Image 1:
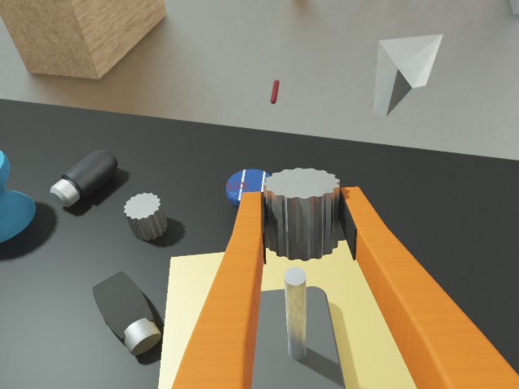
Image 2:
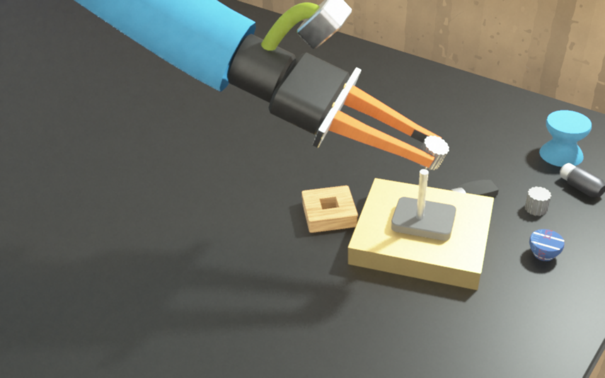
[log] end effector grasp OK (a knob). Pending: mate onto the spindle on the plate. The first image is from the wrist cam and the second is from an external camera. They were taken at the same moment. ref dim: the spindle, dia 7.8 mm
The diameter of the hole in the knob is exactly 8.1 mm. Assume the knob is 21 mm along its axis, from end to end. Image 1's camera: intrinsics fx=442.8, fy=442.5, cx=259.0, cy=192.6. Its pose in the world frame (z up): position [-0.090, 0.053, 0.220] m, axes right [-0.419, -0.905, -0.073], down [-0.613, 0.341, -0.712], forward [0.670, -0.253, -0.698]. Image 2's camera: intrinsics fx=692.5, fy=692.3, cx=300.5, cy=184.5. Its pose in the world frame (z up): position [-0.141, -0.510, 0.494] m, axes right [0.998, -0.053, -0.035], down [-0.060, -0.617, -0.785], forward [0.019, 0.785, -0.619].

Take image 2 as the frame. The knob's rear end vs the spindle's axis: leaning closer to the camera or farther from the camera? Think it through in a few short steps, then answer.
Lower end at [427, 160]
20 mm back along its center line: [436, 146]
If it were straight, that would be at [429, 143]
The difference has a component of 1.0 px closer to the camera
At about 0.62 px/mm, that's 1.0 / 0.62 = 1.6 mm
Its rear end leans asin(1.6 / 20) = 5° that way, so its lower end points farther from the camera
Answer: Closer
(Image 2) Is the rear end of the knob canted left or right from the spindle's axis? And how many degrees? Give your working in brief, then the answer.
Lower end at [427, 160]
20 mm back along its center line: [436, 146]
If it were straight, that would be at [429, 143]
The difference has a component of 7.3 px right
At about 1.11 px/mm, that's 7.3 / 1.11 = 6.6 mm
Its rear end leans asin(6.6 / 20) = 19° that way, so its lower end points left
Answer: Right, 19°
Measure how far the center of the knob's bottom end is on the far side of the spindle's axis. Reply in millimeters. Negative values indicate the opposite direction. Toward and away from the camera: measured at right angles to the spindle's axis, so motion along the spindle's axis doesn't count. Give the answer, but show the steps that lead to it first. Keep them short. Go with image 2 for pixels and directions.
Image 2: lower end at [427, 160], spindle at [424, 171]
Image 1: lower end at [302, 241], spindle at [295, 276]
Let g be the gap along the axis, d the offset away from image 2's camera, and s the offset to the right in image 2
s ≈ 2.2 mm
In image 2 it looks 10.6 mm out along the axis: 0.8 g + 0.6 d = 10.6
In image 1 it looks 2.6 mm across the axis (right is positive): -0.98 d - 0.22 s = 2.6
Solving: g = 15.6 mm, d = -3.1 mm
Answer: -3.1
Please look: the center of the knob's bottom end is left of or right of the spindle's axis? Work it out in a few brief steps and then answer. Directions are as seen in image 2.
Lower end at [427, 160], spindle at [424, 171]
Gap along the axis ≈ 15.6 mm
Pushed straight on, it lands at [426, 174]
Its miss has a component of 2.4 px right
Scale that way ≈ 1.06 px/mm
Offset = 2.4 / 1.06 = 2.3 mm
Answer: Right
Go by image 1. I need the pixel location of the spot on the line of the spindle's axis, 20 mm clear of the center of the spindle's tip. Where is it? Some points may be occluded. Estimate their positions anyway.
[294, 239]
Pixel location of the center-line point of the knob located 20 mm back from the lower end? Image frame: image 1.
[301, 185]
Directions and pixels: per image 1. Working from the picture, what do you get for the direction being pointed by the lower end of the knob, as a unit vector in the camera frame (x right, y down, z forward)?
[0.05, 0.91, 0.42]
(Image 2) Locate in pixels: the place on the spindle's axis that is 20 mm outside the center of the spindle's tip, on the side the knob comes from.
[425, 154]
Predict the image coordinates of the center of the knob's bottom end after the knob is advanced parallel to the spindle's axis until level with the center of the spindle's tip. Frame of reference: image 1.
[302, 269]
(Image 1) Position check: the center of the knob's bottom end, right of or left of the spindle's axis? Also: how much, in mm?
Right, 2.6 mm
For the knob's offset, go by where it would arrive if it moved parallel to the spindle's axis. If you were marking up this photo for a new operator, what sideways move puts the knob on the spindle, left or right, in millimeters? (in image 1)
Left, 2.6 mm
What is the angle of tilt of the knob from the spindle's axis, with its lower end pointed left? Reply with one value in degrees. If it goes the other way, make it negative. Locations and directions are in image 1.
0
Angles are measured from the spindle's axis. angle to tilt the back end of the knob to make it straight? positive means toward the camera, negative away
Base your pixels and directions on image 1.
+20°
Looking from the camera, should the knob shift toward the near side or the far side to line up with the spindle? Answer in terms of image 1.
Near side
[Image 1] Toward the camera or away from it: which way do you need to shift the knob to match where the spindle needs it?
Toward
